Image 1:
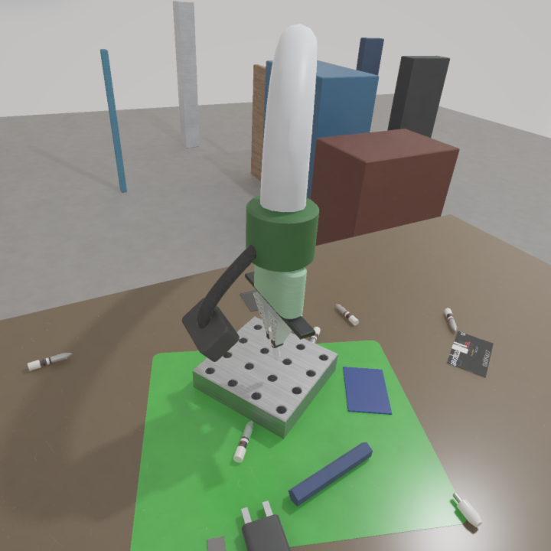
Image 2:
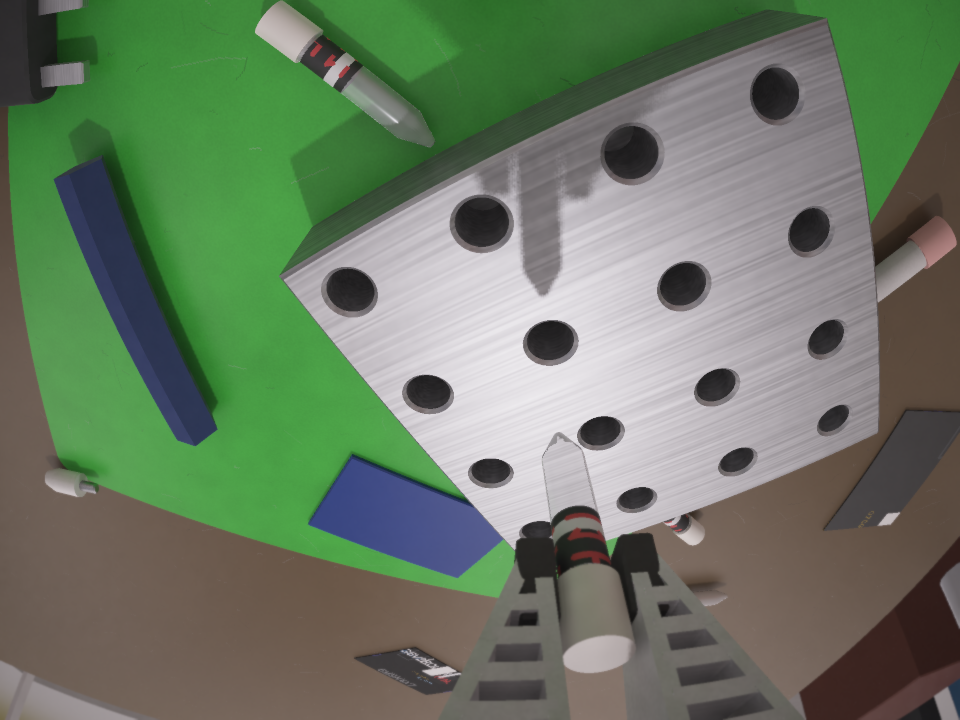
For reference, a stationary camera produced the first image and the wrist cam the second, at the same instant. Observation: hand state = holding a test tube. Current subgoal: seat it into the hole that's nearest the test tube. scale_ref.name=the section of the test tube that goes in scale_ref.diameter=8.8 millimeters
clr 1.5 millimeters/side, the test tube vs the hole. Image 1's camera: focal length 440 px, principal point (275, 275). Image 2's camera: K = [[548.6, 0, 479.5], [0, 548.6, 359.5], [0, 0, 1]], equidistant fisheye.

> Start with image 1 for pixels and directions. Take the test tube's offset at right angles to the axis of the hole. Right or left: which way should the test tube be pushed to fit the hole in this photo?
It should be pushed to the left.

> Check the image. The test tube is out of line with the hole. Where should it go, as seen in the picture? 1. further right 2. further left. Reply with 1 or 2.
2

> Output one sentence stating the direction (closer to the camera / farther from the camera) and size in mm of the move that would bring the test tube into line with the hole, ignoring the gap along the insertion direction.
Move it 2.3 mm closer to the camera.

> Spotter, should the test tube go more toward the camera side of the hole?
Yes

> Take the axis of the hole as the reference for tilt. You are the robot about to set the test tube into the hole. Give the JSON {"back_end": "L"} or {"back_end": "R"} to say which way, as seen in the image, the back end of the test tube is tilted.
{"back_end": "L"}

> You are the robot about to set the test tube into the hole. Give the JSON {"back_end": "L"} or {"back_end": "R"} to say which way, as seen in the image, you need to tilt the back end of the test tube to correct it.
{"back_end": "R"}

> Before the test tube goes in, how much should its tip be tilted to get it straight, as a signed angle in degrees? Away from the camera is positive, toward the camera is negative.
-3.8°

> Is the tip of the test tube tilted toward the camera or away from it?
away

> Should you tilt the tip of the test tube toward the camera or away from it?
toward
